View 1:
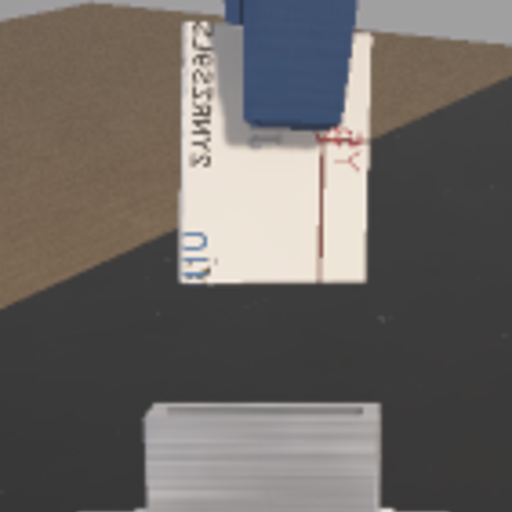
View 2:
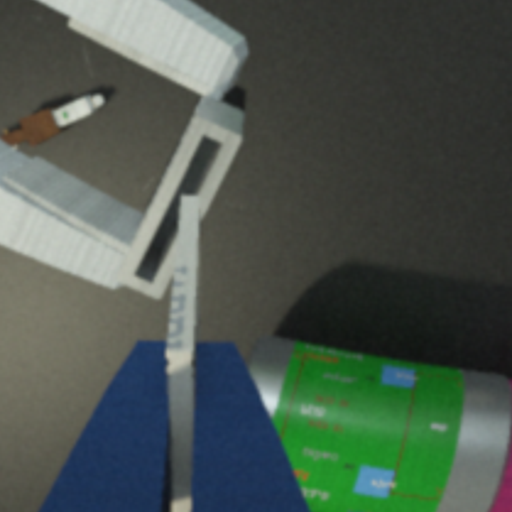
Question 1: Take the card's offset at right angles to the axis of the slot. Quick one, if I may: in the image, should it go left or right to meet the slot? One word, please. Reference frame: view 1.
left

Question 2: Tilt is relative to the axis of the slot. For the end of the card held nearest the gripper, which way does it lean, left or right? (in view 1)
right

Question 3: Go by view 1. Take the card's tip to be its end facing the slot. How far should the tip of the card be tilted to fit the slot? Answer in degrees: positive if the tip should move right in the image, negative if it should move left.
+3°

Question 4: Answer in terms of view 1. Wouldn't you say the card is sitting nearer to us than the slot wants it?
No

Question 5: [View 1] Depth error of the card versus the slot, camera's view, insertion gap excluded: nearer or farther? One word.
farther

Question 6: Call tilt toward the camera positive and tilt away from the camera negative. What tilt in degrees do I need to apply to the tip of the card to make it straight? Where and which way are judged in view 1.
-5°
